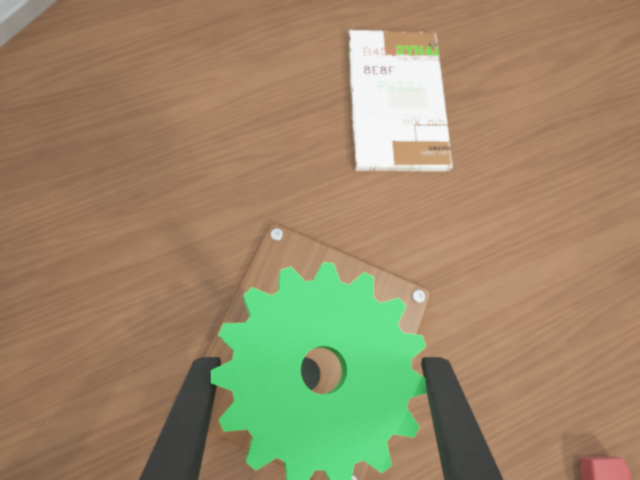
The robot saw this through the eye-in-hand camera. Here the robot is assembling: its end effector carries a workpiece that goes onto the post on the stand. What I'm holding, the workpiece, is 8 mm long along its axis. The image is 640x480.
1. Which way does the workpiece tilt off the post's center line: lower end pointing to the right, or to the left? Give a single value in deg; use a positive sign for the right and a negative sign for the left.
-4.7

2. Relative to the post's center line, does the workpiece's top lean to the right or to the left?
right

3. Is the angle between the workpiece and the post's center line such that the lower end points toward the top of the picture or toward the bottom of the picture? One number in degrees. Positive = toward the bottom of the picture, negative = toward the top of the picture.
-1.1

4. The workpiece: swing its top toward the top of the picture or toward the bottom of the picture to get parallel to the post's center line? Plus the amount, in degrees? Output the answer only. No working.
up, 1.1 deg

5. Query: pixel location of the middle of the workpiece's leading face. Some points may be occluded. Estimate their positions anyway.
[319, 370]

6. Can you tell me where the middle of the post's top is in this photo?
[303, 374]

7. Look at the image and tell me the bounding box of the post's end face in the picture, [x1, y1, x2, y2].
[286, 357, 320, 392]

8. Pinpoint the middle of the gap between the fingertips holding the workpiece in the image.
[321, 361]

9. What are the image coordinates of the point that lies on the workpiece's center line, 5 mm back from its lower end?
[322, 370]

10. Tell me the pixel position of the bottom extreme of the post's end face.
[303, 392]

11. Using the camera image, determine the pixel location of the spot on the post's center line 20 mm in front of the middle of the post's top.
[306, 371]

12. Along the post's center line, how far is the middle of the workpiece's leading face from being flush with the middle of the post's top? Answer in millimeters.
Hard to tell when looking along the axis: probably 22 to 39 mm. A side view would help.

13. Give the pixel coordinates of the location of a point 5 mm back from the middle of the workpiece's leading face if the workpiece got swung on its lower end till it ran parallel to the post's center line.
[320, 369]

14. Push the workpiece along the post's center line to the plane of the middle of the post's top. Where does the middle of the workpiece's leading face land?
[313, 375]
